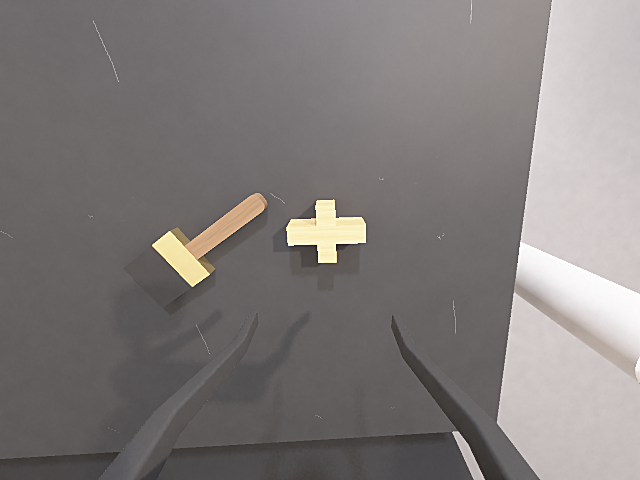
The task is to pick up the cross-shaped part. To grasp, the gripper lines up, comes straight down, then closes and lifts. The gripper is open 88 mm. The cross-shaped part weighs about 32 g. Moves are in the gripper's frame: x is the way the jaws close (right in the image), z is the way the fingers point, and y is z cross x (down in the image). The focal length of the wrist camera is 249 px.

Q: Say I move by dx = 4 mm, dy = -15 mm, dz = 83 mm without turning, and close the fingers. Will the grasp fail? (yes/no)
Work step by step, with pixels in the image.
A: Open fingertips: [283, 252] and [375, 253]
Their height above the table: 20 mm
Way in: clear.
The fingers overlap it by 10 mm from their tips.
Width at the pads: 16 mm
Once gripped, the pads press on it head-on.
Weight: about 32 g
Center of mass: [326, 230], 21 mm horizontally from the middle of where it's gripped
The pads can hold that.
Answer: no

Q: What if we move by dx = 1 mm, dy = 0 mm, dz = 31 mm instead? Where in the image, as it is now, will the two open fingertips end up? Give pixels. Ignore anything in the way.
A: [269, 293] and [382, 296]

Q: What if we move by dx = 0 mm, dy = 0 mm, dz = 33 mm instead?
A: [269, 291] and [381, 294]

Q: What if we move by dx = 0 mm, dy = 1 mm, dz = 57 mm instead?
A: [275, 278] and [375, 280]

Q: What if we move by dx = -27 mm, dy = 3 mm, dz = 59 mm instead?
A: [245, 279] and [344, 281]

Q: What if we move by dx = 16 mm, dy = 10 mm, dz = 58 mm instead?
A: [293, 287] and [392, 290]

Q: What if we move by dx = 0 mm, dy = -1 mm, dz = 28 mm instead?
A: [267, 294] and [382, 297]

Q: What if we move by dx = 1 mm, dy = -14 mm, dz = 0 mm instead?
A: [257, 299] and [395, 303]

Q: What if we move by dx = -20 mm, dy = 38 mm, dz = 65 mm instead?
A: [258, 309] and [349, 311]
